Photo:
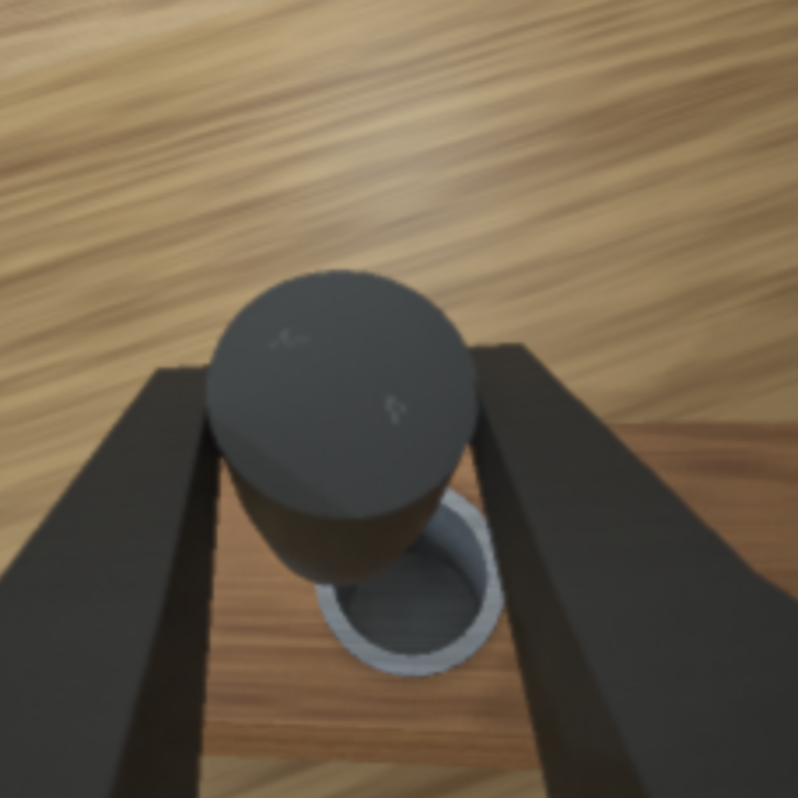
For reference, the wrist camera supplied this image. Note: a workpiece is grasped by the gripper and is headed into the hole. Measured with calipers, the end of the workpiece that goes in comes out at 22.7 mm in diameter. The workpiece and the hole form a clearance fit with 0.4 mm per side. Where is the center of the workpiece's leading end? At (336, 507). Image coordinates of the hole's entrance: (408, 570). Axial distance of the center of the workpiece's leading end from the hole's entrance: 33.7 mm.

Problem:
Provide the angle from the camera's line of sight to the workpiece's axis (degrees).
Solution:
19 deg
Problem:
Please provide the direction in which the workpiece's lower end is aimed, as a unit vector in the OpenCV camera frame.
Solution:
[0.02, 0.59, 0.81]
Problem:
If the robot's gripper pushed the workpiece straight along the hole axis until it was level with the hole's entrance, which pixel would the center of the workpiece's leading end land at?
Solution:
(356, 579)
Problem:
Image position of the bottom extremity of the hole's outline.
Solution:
(414, 655)
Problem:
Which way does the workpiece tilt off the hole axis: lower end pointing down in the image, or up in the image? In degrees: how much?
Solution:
0 deg
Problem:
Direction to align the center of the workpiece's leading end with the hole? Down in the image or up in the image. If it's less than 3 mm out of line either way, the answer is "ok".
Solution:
ok
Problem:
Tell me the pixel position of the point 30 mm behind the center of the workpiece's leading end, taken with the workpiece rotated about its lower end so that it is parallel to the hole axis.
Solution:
(306, 399)
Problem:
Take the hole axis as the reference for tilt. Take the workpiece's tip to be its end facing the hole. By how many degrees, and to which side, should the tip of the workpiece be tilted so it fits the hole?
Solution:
6° to the right
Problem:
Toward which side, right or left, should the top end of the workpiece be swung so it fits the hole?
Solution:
left
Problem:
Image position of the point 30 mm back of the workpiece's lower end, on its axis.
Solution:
(341, 397)
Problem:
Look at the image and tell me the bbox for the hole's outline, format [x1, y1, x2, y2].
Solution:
[331, 494, 487, 655]
